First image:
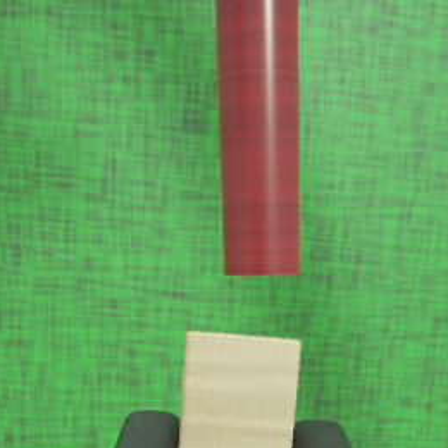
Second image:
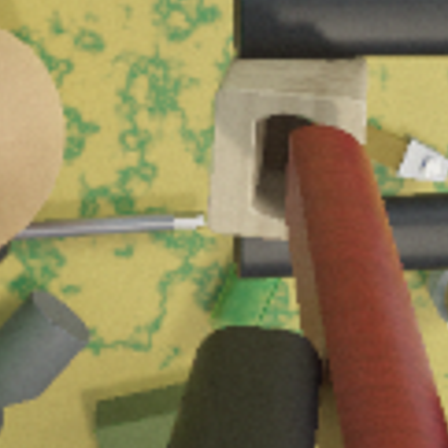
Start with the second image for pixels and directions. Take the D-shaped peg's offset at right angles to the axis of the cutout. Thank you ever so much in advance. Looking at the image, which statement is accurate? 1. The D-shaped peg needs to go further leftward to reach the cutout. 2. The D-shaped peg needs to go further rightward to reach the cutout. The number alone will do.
1

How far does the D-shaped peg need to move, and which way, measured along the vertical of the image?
2.1 mm toward the bottom

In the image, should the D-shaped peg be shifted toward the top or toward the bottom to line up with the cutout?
Toward the bottom

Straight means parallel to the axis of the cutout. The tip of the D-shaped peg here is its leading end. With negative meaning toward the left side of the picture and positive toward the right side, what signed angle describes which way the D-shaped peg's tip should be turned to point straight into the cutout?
+6°

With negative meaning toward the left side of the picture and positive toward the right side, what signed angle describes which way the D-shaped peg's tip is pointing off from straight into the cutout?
-6°

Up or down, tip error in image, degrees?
Up 6°
